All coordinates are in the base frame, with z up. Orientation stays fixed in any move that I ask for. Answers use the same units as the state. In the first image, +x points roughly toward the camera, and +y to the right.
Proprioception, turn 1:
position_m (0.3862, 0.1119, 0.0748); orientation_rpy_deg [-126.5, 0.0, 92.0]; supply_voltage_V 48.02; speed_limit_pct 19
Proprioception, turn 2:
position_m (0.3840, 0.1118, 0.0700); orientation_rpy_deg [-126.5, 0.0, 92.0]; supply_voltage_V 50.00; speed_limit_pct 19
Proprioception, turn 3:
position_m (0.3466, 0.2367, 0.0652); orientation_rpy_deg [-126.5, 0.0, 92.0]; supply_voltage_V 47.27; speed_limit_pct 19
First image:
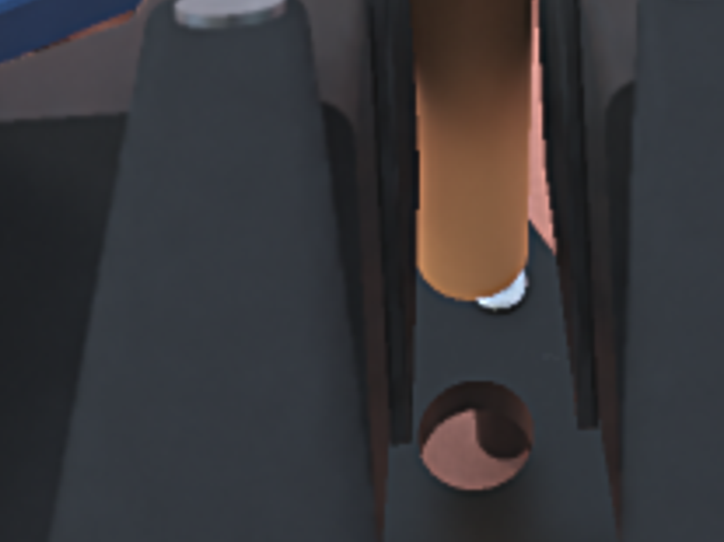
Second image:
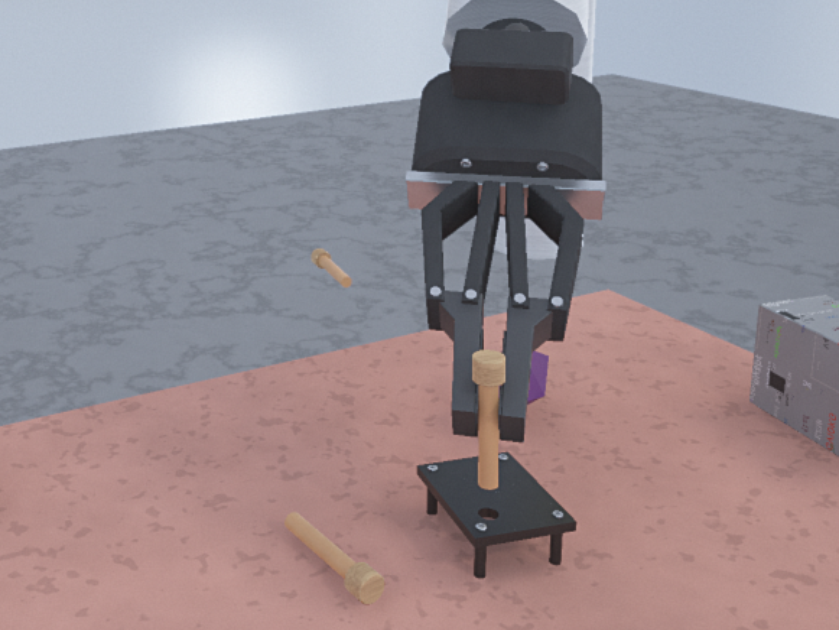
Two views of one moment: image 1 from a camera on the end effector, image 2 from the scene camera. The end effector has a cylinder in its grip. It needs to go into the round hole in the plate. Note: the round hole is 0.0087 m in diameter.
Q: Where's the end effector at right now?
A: (0.3466, 0.2367, 0.0652)
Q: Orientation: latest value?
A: [-126.5, 0.0, 92.0]
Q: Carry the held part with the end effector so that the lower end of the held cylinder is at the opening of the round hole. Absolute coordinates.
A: (0.3516, 0.2365, 0.0485)
